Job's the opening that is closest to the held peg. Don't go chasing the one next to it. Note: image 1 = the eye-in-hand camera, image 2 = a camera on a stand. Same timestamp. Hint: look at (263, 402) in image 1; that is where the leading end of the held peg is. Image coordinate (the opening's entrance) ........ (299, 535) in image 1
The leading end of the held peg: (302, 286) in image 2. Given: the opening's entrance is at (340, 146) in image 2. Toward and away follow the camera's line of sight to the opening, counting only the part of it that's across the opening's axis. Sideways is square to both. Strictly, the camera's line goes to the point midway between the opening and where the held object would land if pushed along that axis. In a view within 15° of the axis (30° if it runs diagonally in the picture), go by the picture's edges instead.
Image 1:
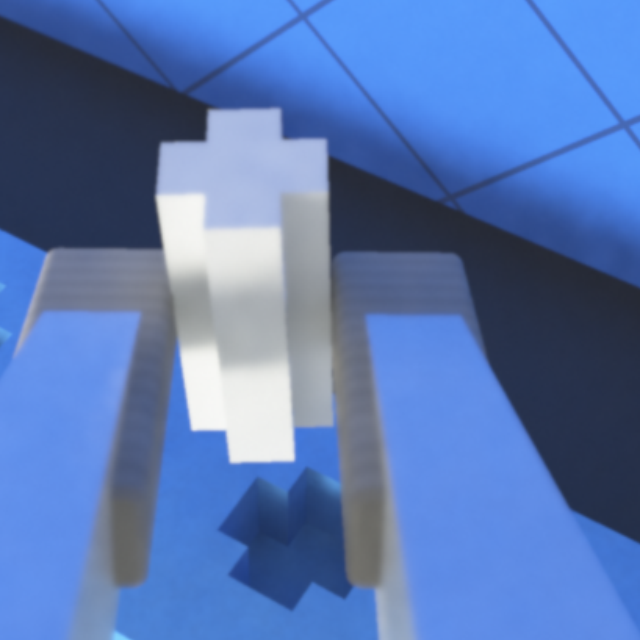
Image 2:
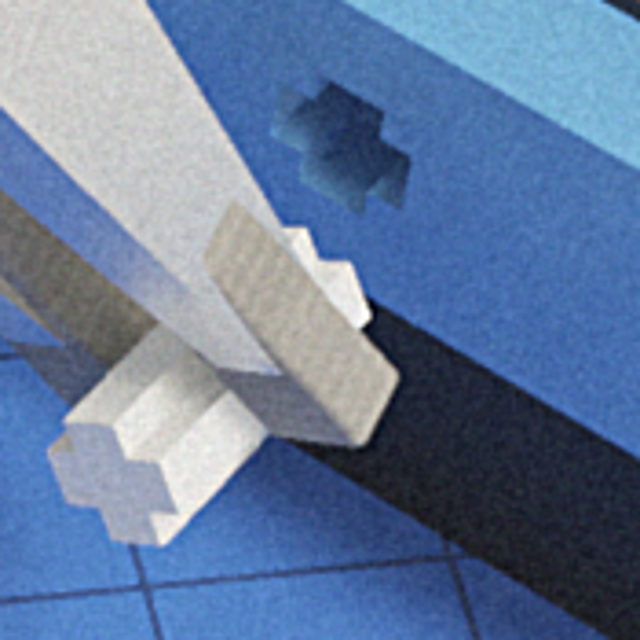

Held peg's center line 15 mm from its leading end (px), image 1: (253, 284)
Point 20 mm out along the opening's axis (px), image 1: (300, 397)
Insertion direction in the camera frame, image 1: [-0.02, 0.68, 0.73]
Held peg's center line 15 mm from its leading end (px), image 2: (200, 392)
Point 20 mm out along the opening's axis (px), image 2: (200, 284)
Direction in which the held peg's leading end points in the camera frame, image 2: [0.64, -0.54, 0.55]
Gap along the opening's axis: 12.6 mm
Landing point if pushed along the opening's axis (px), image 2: (389, 198)
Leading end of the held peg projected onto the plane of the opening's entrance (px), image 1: (265, 487)
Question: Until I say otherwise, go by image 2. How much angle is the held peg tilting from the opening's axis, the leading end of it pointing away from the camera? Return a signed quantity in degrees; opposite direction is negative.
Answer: 1.9
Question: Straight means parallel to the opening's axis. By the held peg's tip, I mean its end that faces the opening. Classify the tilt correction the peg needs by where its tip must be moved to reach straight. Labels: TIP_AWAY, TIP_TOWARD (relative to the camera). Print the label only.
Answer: TIP_TOWARD
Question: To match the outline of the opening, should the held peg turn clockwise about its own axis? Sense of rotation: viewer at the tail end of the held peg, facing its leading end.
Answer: Yes
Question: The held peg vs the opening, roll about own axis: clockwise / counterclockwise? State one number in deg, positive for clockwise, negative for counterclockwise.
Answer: -32.0
